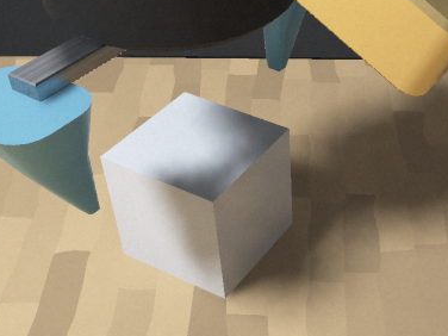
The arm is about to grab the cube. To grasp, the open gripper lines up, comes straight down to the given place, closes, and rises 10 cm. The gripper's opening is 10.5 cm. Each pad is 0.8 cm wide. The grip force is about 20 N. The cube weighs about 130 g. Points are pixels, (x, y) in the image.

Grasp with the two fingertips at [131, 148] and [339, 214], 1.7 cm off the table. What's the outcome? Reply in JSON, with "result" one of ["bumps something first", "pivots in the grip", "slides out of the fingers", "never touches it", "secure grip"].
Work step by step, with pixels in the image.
Way in: clear.
The fingers overlap it by 3.5 cm from their tips.
Width at the pads: 5.1 cm
Once gripped, the pads press on it head-on.
Weight: about 130 g
Center of mass: [204, 192], 2.4 cm horizontally from the middle of where it's gripped
The pads can hold that.
Answer: {"result": "secure grip"}
